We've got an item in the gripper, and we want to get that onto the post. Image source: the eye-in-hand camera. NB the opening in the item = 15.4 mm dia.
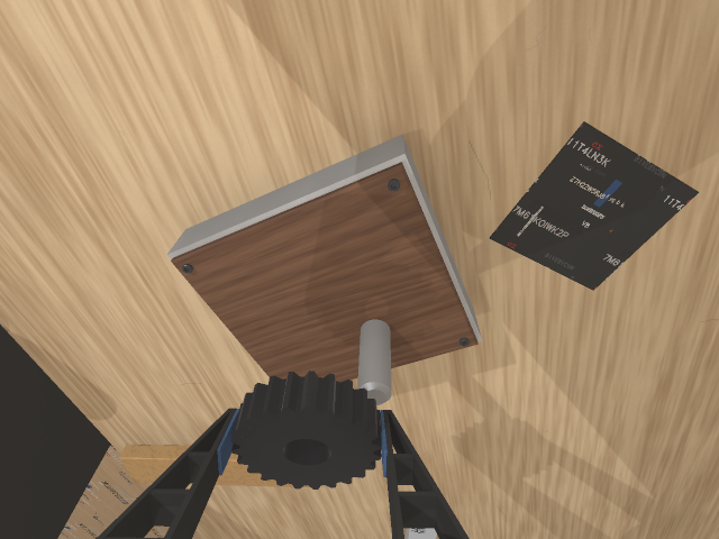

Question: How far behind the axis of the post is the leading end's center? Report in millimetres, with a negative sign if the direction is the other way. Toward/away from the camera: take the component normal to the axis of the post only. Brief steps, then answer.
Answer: Leading end at (310, 416), post at (374, 397)
Gap along the axis ≈ 15.9 mm
Pushed straight on, it lands at (316, 380)
Its miss has a component of 12.6 px toward the viewer
Scale that way ≈ 1.72 px/mm
Offset = 12.6 / 1.72 = 7.3 mm
Answer: -7.3
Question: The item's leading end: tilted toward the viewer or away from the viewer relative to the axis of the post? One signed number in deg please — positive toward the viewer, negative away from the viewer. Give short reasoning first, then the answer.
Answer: Leading end at (310, 416)
10 mm back along its center line: (307, 443)
If it were straight, that would be at (306, 443)
The difference has a component of 0.4 px away from the viewer
At about 1.78 px/mm, that's 0.4 / 1.78 = 0.2 mm
Its back end leans asin(0.2 / 10) = 1° that way, so its leading end points toward the viewer
Answer: 1
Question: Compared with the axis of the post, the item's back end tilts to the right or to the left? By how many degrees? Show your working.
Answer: Leading end at (310, 416)
10 mm back along its center line: (307, 443)
If it were straight, that would be at (306, 443)
The difference has a component of 1.3 px to the right
At about 3.07 px/mm, that's 1.3 / 3.07 = 0.4 mm
Its back end leans asin(0.4 / 10) = 2° that way, so its leading end points to the left
Answer: 2° right
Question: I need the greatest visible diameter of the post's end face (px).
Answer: 24
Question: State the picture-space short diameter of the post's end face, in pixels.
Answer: 16
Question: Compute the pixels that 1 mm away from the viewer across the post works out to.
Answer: 1.7
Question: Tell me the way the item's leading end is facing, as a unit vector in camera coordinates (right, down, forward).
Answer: [0.00, -0.60, 0.80]
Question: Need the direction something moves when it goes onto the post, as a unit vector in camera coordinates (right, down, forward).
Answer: [0.04, -0.58, 0.82]
